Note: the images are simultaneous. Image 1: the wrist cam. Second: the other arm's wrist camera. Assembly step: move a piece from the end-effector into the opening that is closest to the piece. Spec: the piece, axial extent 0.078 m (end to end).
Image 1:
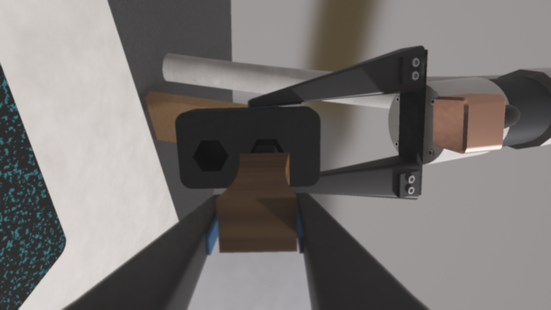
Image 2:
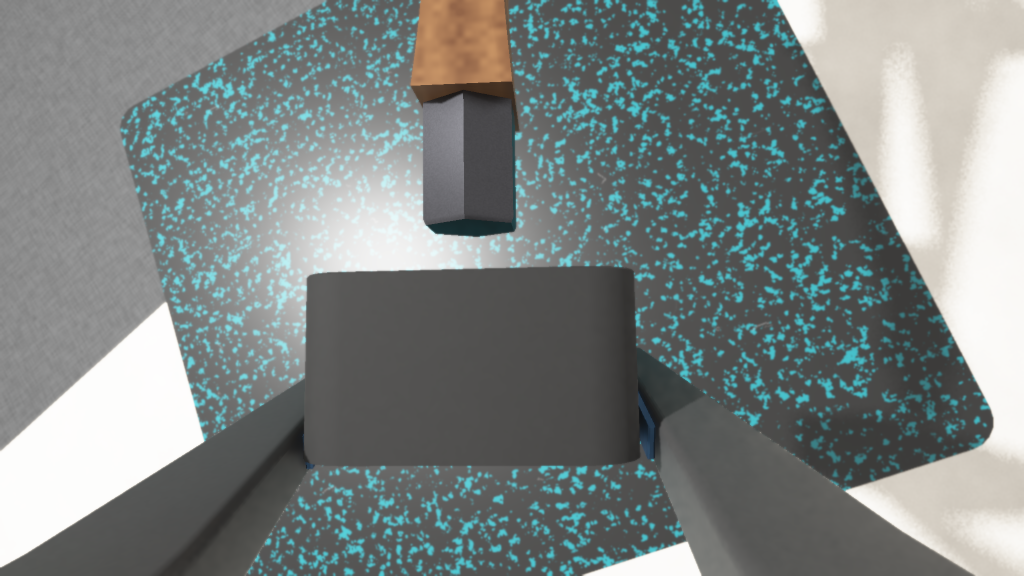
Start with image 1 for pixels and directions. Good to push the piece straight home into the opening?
Yes. It's lined up and straight, so push it straight in.
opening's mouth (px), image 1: (267, 154)
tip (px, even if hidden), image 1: (266, 159)
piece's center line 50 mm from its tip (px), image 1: (261, 192)
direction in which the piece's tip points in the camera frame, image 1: [0.00, -0.23, 0.97]
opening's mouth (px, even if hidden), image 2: (472, 289)
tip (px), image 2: (471, 228)
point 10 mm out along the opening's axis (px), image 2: (471, 233)
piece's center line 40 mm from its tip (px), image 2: (469, 12)
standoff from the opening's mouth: 10.8 mm
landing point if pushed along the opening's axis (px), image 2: (472, 289)
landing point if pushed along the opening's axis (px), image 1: (267, 154)
